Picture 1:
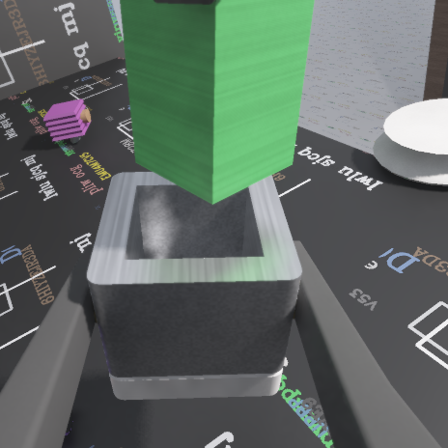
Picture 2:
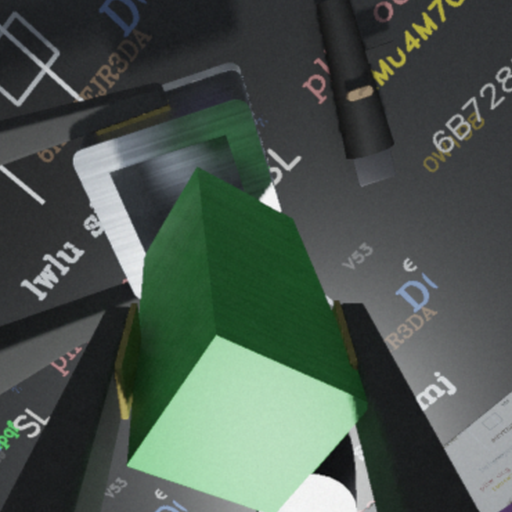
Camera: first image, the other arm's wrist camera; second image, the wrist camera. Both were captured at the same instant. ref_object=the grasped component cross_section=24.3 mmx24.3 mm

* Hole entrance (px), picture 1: (193, 217)
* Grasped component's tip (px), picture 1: (213, 163)
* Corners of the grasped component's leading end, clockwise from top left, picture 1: (135, 162), (214, 133), (292, 164), (212, 204)
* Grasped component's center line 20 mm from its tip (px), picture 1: (215, 68)
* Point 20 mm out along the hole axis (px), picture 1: (191, 133)
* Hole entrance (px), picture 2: (187, 208)
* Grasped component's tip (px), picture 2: (217, 238)
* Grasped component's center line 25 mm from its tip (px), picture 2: (226, 296)
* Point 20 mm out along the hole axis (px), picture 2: (185, 247)
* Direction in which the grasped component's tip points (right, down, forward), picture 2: [-0.10, -0.51, 0.86]
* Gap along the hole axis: 1.03 cm
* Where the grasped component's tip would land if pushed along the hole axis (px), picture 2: (217, 218)
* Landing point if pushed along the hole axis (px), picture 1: (212, 202)
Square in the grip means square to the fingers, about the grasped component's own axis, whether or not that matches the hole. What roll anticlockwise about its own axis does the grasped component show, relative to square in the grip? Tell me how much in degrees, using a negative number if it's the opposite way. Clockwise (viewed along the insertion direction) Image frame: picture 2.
-32
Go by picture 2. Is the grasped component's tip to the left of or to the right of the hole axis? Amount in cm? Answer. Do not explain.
0.69 cm right
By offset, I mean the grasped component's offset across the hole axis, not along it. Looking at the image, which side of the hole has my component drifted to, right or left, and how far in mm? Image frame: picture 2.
Right, 6.9 mm
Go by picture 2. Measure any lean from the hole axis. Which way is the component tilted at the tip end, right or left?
Left
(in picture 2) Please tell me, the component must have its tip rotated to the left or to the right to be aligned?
To the right.
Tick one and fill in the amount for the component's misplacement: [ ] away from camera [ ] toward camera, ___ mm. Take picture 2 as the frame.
Away from camera, 2.5 mm
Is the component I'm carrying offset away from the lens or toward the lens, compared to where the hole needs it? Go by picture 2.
It's offset away from the lens.
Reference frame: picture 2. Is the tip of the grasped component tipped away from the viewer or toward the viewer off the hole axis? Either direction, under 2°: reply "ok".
ok
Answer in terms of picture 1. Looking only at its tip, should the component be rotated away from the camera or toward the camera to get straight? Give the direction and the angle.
Away from the camera, 3°
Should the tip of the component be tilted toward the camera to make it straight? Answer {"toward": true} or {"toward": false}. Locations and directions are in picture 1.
{"toward": false}
